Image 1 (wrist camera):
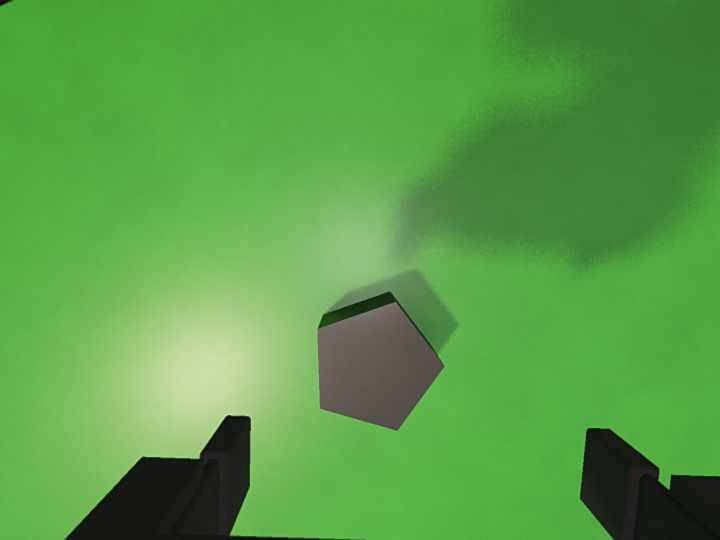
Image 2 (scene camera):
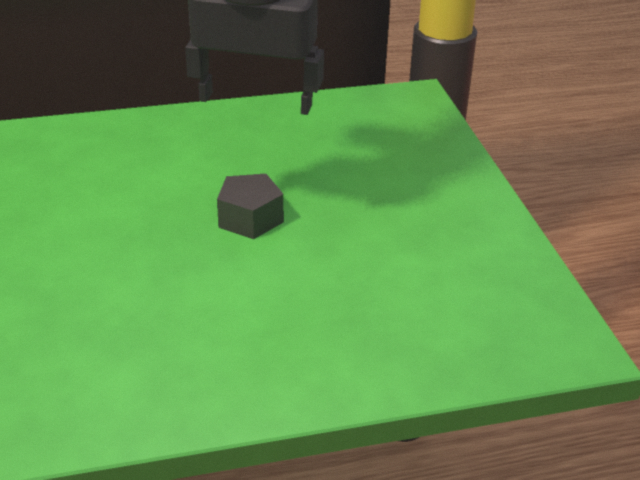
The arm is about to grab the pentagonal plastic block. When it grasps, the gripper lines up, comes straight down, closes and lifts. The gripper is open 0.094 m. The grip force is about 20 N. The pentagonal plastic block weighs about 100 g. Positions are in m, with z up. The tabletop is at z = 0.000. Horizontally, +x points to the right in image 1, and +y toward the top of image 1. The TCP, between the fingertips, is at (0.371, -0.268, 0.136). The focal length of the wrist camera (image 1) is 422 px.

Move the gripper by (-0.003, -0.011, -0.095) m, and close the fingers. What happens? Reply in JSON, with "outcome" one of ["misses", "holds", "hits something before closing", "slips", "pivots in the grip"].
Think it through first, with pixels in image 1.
Open fingertips: (292, 373) and (476, 379)
Their height above the table: 0.041 m
Way in: clear.
Between the pads: nothing. They close 0.004 m short of it.
Answer: {"outcome": "misses"}
